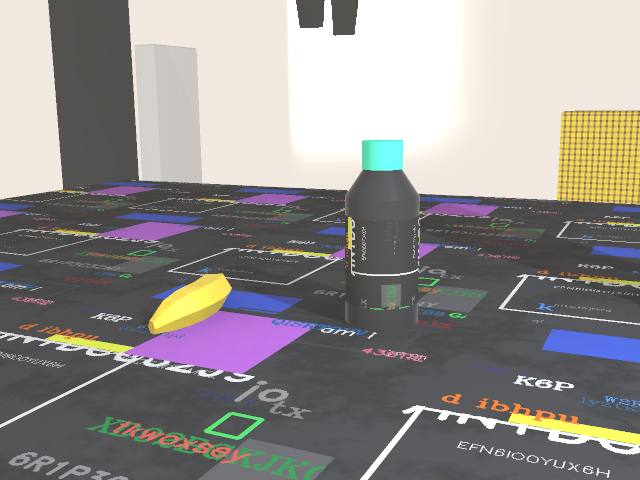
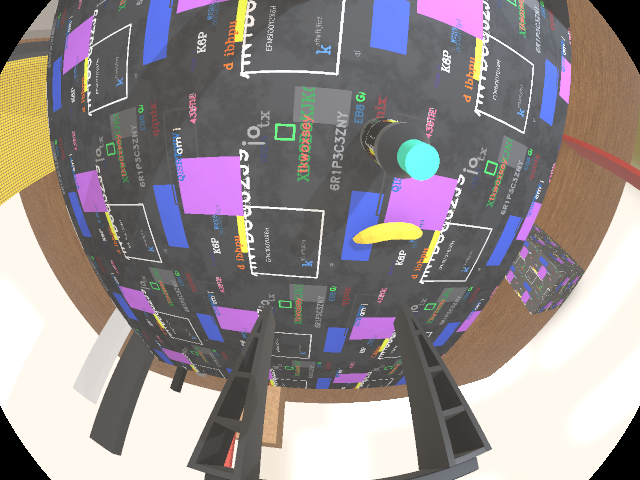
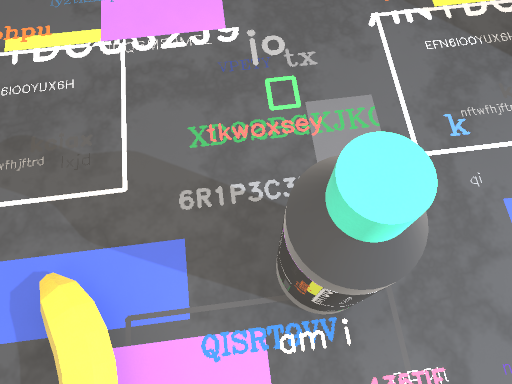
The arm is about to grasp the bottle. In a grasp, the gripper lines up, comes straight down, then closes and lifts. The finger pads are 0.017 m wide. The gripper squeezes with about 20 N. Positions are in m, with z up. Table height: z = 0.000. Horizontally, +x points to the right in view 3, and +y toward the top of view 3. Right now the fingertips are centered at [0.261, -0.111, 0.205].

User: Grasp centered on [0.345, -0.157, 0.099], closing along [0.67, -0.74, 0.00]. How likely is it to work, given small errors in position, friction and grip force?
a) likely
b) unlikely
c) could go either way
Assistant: c
